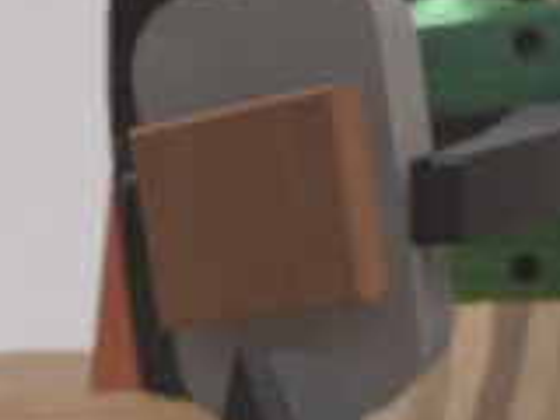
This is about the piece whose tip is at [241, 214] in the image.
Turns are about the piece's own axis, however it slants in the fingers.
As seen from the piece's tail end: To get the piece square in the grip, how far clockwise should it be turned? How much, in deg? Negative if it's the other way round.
-7
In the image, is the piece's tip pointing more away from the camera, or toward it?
Toward
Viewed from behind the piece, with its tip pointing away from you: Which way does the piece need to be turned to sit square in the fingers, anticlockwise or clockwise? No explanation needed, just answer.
Anticlockwise
